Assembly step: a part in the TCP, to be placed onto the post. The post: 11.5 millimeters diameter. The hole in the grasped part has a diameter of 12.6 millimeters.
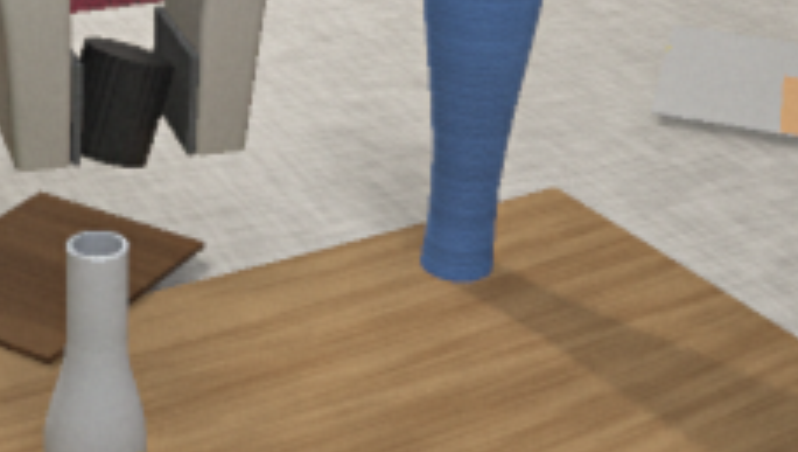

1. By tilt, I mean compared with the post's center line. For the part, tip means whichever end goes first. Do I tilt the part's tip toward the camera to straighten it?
No.
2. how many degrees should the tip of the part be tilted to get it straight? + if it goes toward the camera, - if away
-11°
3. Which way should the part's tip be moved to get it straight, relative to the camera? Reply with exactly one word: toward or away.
away
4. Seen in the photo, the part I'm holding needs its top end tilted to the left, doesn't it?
Yes
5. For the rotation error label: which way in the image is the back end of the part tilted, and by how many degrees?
Right, 16°
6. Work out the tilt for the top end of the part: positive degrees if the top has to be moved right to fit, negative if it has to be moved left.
-16°
